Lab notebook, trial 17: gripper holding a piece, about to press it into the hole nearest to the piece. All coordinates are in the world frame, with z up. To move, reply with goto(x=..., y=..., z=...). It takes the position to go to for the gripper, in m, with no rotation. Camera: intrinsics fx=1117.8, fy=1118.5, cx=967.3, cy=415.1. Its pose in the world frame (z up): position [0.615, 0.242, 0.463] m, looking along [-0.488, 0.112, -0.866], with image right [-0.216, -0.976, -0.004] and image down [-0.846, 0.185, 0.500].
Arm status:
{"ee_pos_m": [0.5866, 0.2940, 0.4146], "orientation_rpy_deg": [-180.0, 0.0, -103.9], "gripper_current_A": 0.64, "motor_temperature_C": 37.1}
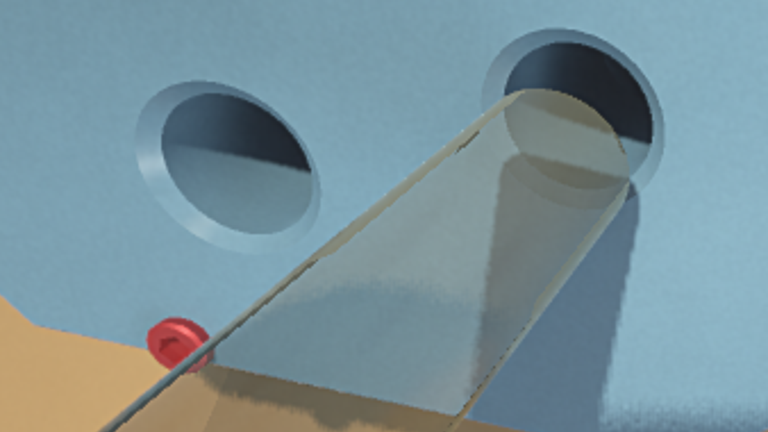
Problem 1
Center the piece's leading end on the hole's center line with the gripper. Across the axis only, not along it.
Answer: goto(x=0.5884, y=0.2938, z=0.4146)
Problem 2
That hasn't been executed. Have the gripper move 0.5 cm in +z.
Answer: goto(x=0.5866, y=0.2940, z=0.4196)
